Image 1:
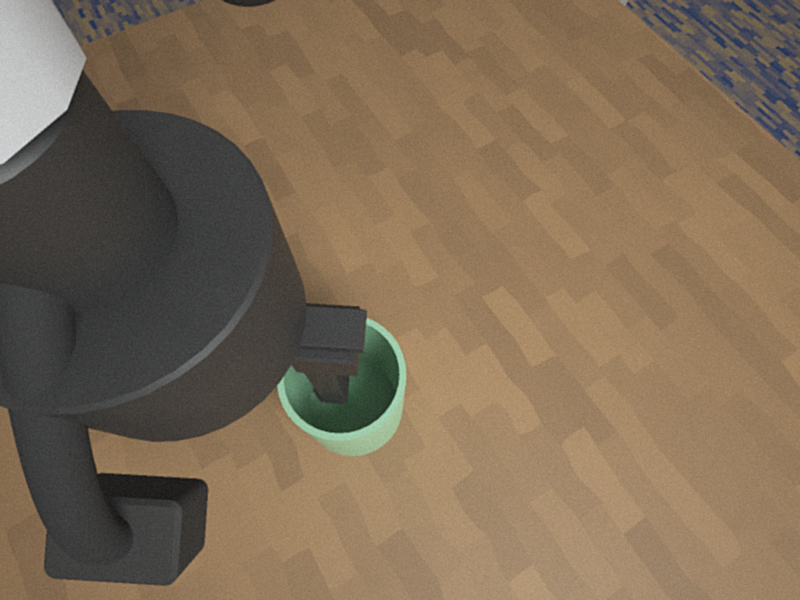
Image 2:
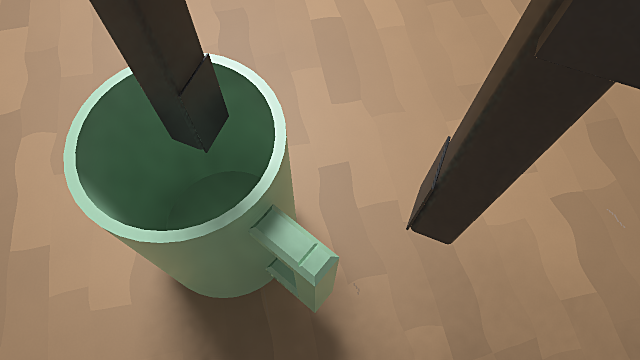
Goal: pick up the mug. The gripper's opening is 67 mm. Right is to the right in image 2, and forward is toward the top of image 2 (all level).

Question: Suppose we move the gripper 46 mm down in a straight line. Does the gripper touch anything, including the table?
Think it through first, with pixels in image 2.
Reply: Path of the gripper's tip: [312, 169] to [312, 218]
Height above the table: 88 mm to 43 mm
Nothing is in the way.
Answer: No.
